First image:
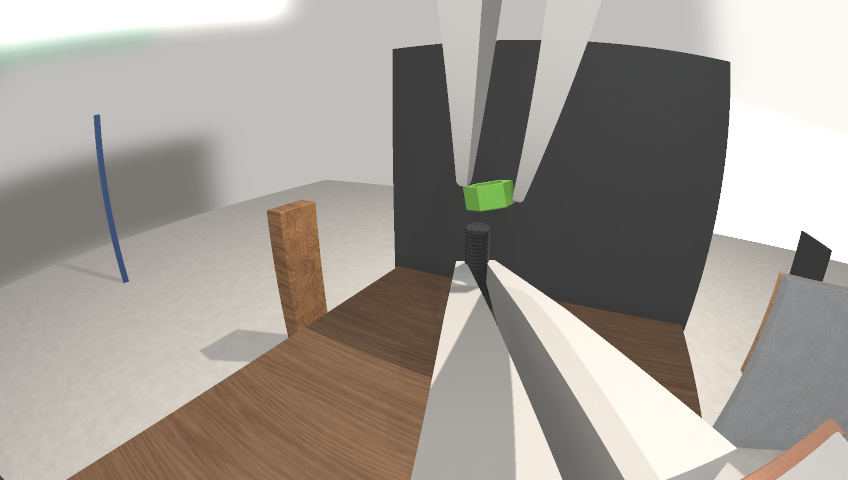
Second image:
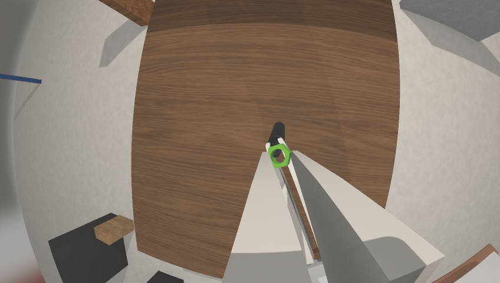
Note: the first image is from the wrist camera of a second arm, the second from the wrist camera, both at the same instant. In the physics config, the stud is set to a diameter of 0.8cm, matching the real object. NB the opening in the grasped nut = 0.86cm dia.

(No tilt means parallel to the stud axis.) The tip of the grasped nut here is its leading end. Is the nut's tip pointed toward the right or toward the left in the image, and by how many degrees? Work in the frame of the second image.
Toward the right, 14°

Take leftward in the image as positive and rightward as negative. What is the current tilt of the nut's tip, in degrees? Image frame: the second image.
-14°

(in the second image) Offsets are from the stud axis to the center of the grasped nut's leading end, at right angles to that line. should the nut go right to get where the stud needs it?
no

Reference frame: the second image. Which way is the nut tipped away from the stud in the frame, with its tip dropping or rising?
dropping

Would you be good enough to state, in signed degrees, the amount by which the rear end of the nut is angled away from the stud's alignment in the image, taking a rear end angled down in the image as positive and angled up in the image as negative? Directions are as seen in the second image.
-10°
